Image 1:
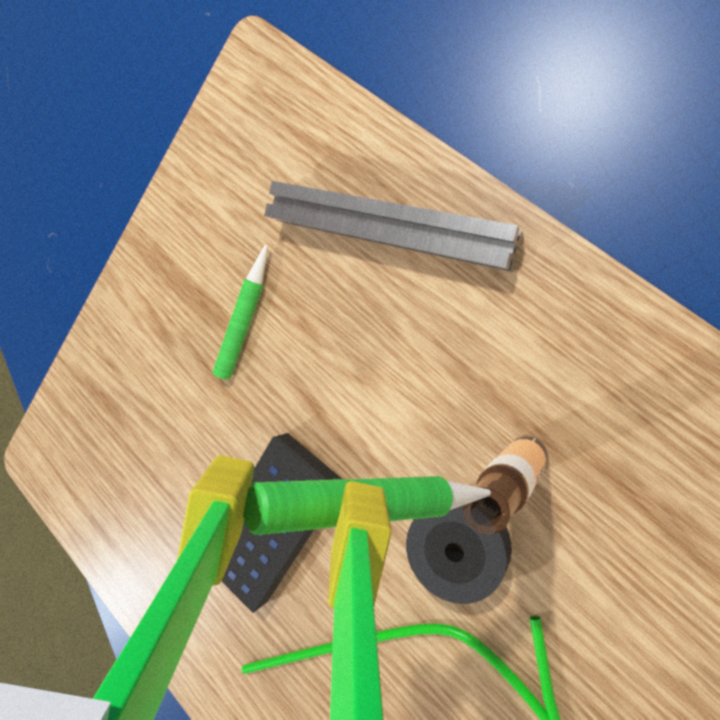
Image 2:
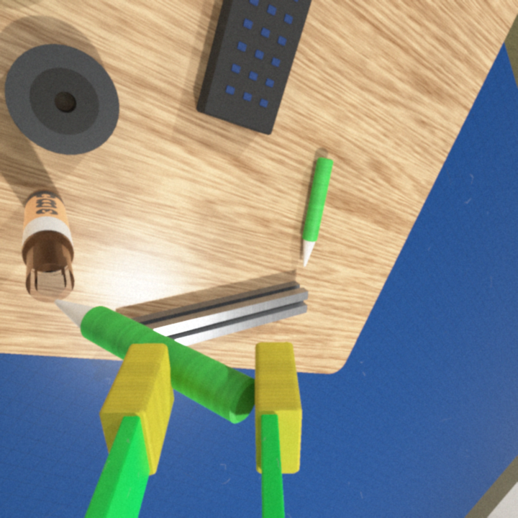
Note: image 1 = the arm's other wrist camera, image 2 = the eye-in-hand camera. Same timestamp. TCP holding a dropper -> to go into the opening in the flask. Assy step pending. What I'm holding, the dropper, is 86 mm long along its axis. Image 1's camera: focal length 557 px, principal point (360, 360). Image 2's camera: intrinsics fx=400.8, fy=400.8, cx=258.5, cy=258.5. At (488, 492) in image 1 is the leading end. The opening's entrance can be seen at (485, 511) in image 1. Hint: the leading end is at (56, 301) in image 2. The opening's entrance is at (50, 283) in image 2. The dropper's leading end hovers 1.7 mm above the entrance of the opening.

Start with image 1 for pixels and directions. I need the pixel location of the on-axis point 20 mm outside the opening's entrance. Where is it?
(472, 529)
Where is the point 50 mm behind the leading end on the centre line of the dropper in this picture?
(370, 500)
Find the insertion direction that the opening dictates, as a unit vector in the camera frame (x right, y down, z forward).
[0.41, -0.03, 0.91]
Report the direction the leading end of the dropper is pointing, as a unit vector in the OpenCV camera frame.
[0.78, 0.10, 0.61]
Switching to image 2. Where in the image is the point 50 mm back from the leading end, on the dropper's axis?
(150, 351)
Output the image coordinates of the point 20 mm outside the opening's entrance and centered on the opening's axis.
(52, 310)
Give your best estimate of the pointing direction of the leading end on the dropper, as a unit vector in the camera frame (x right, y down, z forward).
[-0.82, -0.24, 0.51]
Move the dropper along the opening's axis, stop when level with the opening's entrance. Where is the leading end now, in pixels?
(56, 299)
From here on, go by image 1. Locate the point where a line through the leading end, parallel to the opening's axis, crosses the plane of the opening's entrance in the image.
(489, 491)
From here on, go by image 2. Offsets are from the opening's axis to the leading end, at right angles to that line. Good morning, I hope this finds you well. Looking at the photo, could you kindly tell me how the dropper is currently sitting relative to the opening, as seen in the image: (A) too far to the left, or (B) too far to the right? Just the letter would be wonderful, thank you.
B
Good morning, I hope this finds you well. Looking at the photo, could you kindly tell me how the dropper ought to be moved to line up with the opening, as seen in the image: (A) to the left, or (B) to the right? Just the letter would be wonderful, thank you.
A
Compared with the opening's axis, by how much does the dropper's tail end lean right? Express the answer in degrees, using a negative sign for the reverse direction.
28.4
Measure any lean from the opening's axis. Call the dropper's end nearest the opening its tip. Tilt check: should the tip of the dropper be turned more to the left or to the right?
right
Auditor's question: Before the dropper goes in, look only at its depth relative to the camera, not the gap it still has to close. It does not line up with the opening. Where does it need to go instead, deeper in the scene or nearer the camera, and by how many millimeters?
Nearer the camera, 6.7 mm
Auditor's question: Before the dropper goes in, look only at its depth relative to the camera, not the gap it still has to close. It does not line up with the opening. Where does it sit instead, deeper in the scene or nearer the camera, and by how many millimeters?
Deeper in the scene, 6.7 mm
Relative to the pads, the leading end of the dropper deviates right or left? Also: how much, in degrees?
Left, 55.1°
